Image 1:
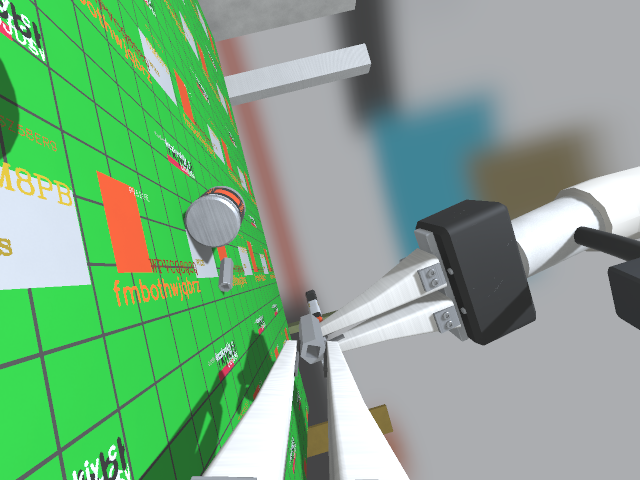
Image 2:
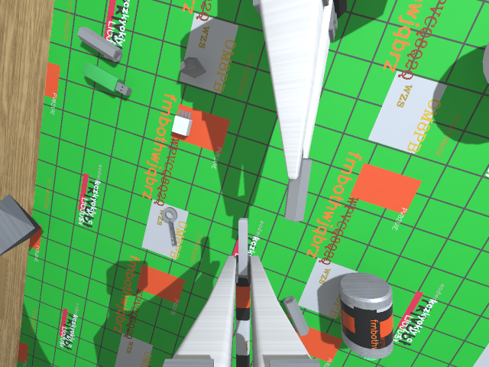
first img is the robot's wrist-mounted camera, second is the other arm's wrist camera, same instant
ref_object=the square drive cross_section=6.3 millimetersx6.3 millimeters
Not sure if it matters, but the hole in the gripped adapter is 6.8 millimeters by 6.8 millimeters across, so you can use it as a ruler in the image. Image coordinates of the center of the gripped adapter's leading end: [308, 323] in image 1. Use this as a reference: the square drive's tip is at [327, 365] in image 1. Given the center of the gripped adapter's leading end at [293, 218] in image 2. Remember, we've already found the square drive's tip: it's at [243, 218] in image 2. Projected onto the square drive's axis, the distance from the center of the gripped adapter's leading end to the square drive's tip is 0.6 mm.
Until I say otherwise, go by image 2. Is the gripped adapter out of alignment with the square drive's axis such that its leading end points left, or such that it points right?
Left
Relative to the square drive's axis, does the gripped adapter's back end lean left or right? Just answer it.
Right
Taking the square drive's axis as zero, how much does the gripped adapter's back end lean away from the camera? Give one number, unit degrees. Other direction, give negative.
0
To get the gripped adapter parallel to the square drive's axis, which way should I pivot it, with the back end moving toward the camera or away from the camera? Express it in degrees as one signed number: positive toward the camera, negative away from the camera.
0
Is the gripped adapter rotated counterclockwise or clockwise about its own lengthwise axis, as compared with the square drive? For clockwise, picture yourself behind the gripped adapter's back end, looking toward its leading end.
Clockwise
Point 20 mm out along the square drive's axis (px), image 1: [332, 384]
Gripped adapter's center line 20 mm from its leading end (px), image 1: [310, 335]
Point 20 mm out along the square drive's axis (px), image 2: [243, 190]
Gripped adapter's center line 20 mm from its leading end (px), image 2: [297, 189]
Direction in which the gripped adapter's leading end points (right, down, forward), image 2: [-0.08, 0.97, 0.22]
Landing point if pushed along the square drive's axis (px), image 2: [293, 219]
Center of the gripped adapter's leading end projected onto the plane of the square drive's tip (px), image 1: [308, 322]
